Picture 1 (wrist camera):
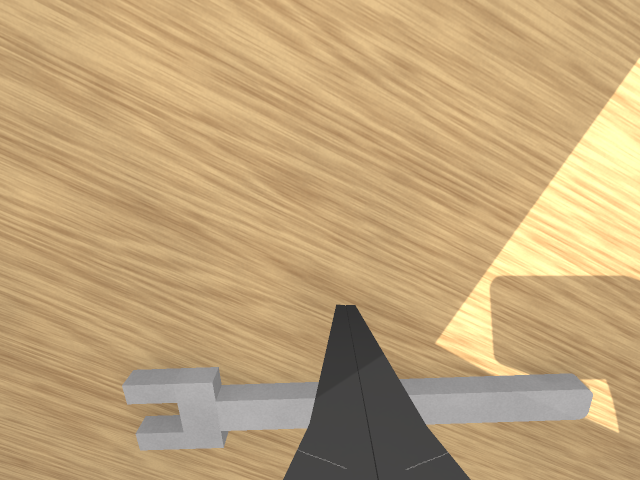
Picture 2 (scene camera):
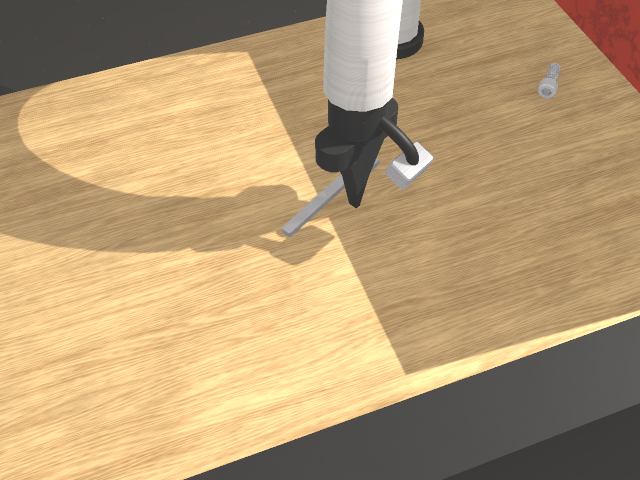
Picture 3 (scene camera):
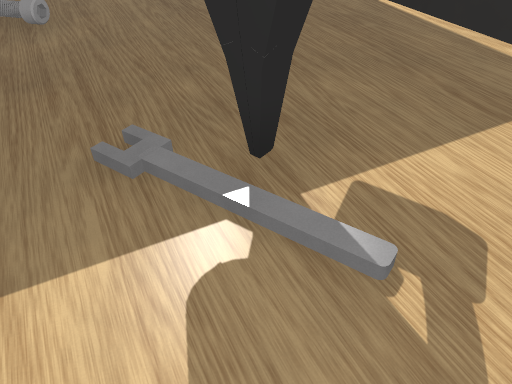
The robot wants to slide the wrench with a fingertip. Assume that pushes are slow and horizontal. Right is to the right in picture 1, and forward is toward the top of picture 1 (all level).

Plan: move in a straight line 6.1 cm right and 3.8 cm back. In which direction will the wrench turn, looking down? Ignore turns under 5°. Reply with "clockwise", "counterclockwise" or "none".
clockwise
